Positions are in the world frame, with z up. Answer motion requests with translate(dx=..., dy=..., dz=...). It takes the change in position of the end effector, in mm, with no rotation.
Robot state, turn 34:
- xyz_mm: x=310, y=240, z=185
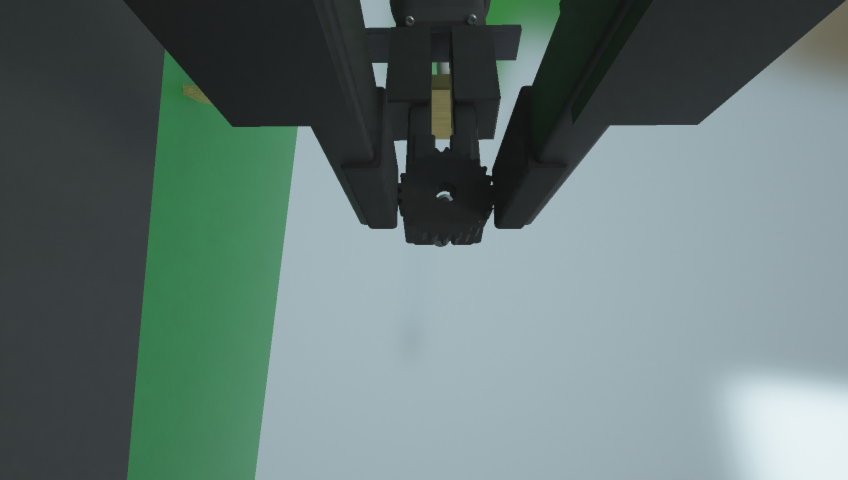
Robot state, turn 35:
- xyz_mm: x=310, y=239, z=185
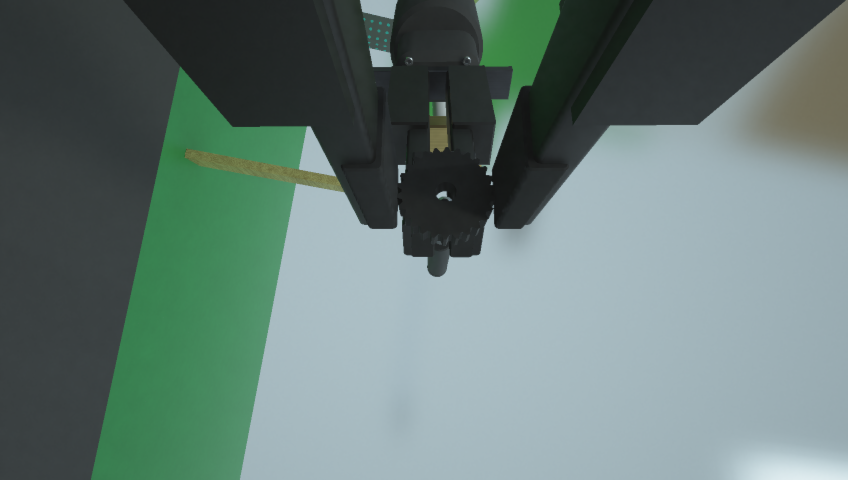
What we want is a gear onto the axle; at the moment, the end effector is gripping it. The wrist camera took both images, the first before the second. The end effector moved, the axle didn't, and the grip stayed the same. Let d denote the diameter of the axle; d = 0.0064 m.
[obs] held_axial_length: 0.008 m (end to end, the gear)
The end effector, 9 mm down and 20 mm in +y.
translate(dx=0, dy=20, dz=-9)

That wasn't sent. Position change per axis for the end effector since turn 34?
x=0, y=-1, z=0

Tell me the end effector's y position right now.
239
